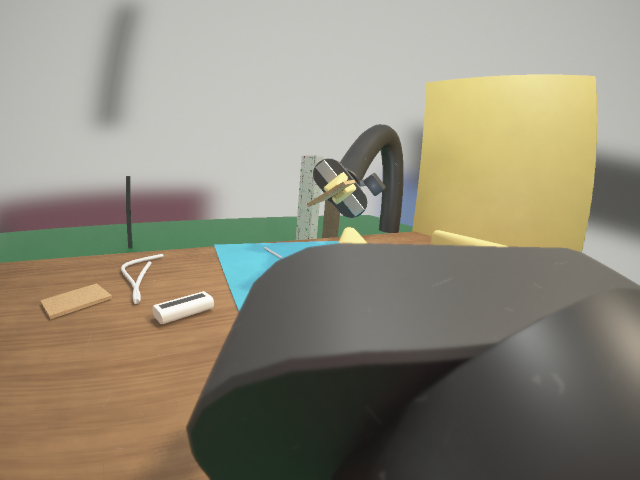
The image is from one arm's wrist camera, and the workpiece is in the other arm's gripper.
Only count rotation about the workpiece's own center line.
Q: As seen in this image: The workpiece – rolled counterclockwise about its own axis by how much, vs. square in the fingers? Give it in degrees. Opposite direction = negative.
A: -7.7
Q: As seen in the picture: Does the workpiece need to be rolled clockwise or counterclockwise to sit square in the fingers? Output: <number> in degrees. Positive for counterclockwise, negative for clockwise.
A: 7.7
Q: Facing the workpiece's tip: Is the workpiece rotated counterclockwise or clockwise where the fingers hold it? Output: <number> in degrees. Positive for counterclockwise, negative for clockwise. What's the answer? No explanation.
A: -7.7
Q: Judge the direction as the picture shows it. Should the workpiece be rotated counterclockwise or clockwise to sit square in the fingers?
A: counterclockwise
